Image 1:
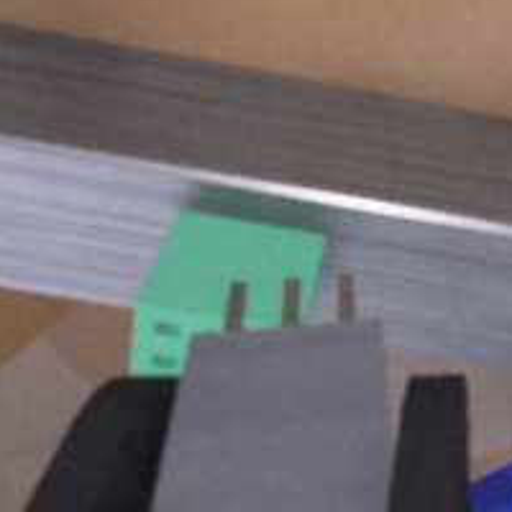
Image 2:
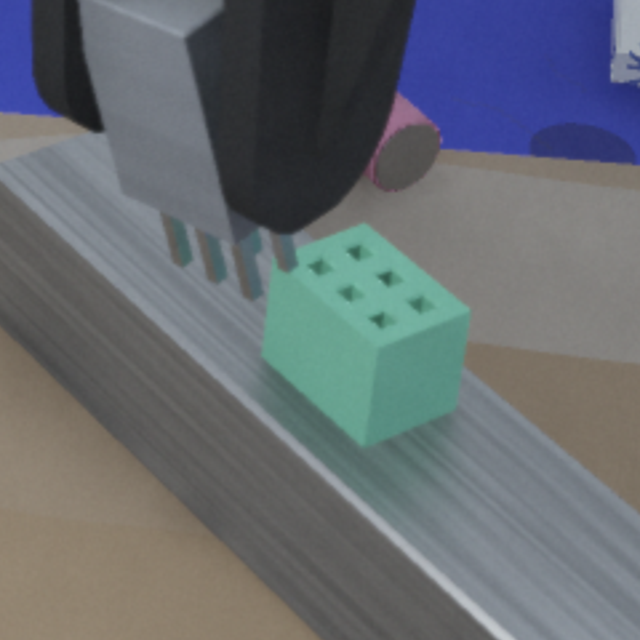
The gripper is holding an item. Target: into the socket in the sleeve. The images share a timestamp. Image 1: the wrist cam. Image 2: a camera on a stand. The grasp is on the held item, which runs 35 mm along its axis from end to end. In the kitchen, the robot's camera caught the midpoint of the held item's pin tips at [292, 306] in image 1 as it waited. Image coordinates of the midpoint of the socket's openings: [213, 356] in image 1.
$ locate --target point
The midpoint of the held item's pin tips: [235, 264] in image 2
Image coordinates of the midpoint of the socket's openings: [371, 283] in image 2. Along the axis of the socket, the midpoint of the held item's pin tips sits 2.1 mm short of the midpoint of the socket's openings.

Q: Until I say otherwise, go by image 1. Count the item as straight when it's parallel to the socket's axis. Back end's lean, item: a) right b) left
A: a
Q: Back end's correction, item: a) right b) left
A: b
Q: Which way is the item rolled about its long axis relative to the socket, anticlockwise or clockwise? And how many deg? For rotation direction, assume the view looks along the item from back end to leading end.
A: anticlockwise, 8°
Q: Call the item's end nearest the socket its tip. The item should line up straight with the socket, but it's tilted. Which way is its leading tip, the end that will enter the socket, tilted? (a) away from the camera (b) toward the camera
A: a
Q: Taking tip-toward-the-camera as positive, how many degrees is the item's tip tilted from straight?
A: -14 degrees
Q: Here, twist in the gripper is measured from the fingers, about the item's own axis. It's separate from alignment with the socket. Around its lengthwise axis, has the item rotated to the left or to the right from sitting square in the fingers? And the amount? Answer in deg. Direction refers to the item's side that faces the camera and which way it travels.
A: right, 4°
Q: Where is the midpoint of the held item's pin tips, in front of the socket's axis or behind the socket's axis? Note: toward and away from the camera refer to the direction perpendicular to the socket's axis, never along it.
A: in front
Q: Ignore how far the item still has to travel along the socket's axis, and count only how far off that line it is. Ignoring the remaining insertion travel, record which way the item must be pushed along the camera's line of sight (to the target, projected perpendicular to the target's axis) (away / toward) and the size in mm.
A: Away, 13 mm
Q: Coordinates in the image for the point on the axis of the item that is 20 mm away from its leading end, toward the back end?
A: [281, 483]
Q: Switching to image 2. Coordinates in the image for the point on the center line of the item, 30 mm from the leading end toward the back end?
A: [175, 20]
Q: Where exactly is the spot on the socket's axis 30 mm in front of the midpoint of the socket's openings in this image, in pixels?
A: [405, 35]
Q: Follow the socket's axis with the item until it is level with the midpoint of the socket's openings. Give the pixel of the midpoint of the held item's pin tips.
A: [233, 281]
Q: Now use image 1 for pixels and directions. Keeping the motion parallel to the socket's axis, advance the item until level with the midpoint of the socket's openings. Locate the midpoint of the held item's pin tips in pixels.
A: [297, 289]
